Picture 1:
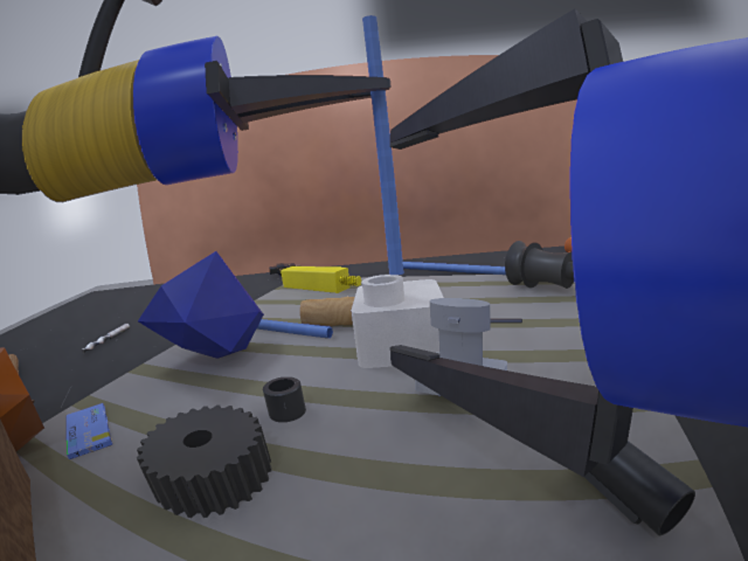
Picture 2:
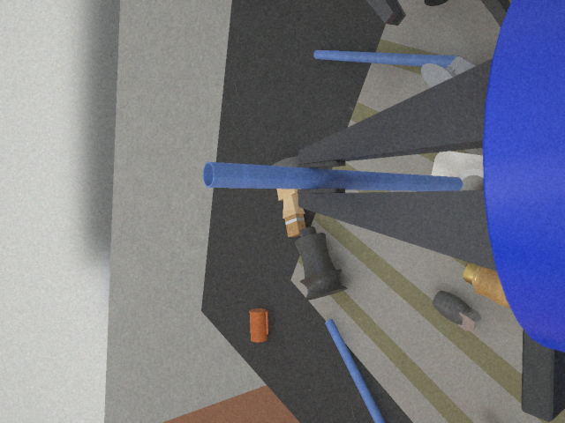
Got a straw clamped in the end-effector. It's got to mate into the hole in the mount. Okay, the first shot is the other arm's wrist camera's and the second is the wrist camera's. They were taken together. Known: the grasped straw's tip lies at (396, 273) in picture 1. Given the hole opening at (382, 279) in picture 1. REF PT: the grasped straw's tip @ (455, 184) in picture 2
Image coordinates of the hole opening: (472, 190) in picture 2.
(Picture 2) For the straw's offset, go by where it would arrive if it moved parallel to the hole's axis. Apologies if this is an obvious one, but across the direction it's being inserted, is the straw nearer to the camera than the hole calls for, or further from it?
further

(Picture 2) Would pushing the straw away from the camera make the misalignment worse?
Yes
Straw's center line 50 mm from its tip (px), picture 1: (388, 188)
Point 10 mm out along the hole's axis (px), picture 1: (380, 263)
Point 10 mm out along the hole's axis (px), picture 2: (463, 190)
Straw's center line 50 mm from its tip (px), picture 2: (402, 182)
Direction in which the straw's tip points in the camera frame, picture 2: [0.80, -0.02, 0.60]
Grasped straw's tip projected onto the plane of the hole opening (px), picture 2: (458, 184)
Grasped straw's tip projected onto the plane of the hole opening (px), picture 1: (397, 279)

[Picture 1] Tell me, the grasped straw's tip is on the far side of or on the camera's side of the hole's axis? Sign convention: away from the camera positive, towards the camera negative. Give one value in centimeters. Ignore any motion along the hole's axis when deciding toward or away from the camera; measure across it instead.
-0.20
